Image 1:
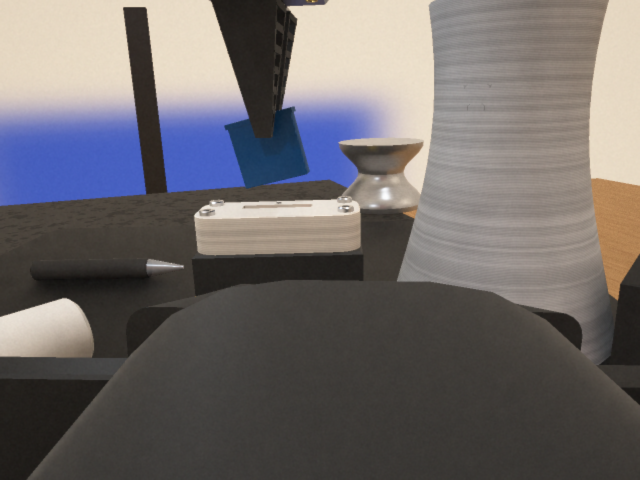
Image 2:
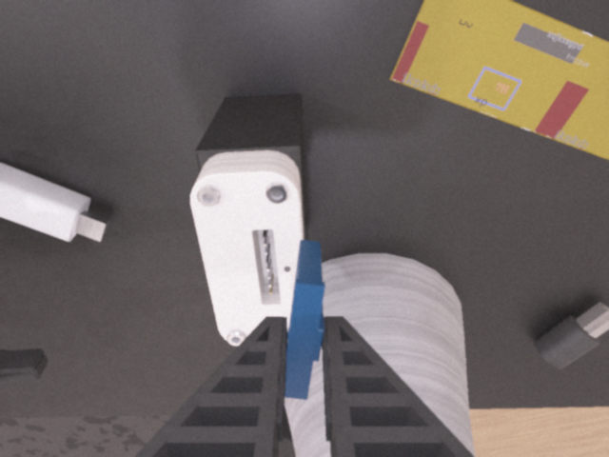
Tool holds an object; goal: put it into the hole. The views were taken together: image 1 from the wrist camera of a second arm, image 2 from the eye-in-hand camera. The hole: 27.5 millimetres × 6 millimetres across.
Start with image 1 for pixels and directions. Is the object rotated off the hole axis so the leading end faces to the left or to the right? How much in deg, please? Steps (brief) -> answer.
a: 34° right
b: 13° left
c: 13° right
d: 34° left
Leading end at [277, 180]
10 mm back along its center line: [271, 156]
If it were straight, that would be at [276, 155]
The difference has a component of 5.6 px to the left
At about 2.48 px/mm, that's 5.6 / 2.48 = 2.3 mm
Its tail end leans asin(2.3 / 10) = 13° that way, so its leading end points to the right
Final answer: c
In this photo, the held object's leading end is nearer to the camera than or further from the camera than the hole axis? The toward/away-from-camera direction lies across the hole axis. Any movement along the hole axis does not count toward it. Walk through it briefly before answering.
Image 1: leading end at [277, 180], hole at [277, 206]
Image 2: leading end at [304, 286], hole at [267, 269]
Let g be the gap along the axis, d the offset away from image 1's camera, and s the offset to the right in image 1
s ≈ 0.7 mm
In image 1 it looks 10.5 mm out along the axis: 0.98 g + 0.2 d = 10.5
In image 2 it looks 10.4 mm across the axis (right is positive): 0.96 d + 0.29 s = 10.4
Solving: g = 8.5 mm, d = 10.6 mm
Final answer: further
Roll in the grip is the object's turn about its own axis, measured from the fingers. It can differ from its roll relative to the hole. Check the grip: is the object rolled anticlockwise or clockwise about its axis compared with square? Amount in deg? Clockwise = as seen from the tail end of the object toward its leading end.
clockwise, 7°
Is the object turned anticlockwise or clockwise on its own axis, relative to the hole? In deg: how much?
clockwise, 10°
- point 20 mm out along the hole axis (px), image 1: [274, 155]
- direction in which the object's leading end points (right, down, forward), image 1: [0.26, 0.93, 0.27]
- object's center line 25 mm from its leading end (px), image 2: [302, 340]
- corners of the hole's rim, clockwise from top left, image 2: [251, 229], [273, 228], [281, 304], [261, 305]
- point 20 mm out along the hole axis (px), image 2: [261, 319]
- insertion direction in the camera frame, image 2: [0.00, -0.54, 0.84]
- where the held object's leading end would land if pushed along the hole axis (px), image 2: [304, 266]
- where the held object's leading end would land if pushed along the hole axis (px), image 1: [279, 200]
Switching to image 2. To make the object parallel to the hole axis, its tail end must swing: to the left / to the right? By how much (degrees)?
right, 2°
